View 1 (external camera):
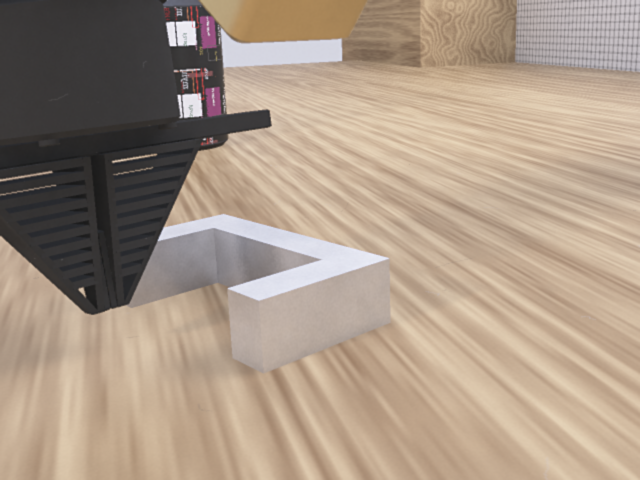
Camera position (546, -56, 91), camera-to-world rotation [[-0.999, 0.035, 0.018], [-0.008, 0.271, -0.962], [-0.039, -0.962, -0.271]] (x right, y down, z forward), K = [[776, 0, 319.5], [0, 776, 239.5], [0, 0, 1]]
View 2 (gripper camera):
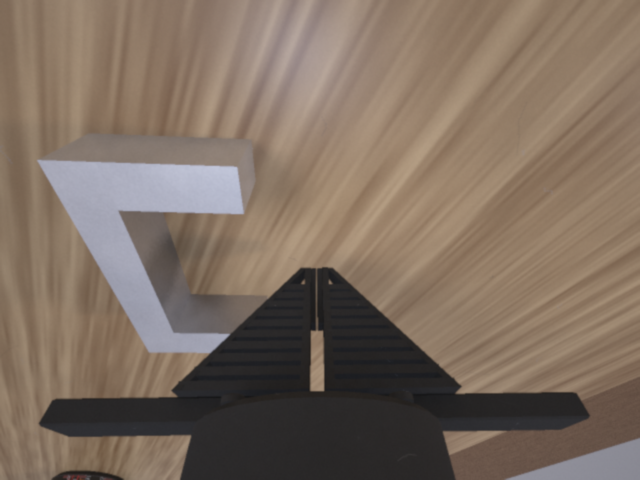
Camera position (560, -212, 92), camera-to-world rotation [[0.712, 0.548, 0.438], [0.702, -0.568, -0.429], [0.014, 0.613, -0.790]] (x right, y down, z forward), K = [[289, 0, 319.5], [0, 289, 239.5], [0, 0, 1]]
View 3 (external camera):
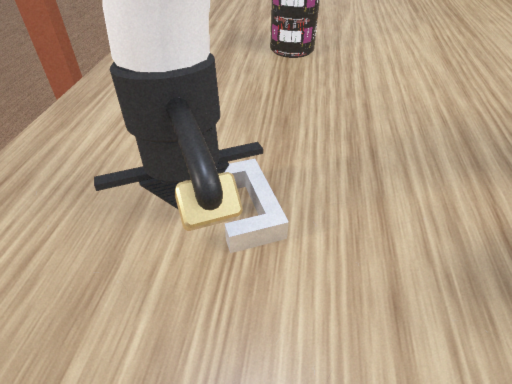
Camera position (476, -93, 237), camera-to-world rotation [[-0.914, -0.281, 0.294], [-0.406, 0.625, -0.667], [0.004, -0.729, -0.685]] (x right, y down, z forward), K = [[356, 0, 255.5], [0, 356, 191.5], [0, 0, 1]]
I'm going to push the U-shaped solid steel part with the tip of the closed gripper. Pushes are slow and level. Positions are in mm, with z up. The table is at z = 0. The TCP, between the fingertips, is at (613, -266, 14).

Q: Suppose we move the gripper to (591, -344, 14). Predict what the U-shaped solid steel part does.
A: It slides, and turns clockwise by about 25° (seen from above).

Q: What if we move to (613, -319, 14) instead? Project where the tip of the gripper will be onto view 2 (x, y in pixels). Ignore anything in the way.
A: (235, 332)

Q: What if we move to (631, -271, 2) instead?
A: (338, 280)

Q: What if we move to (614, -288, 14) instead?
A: (282, 301)
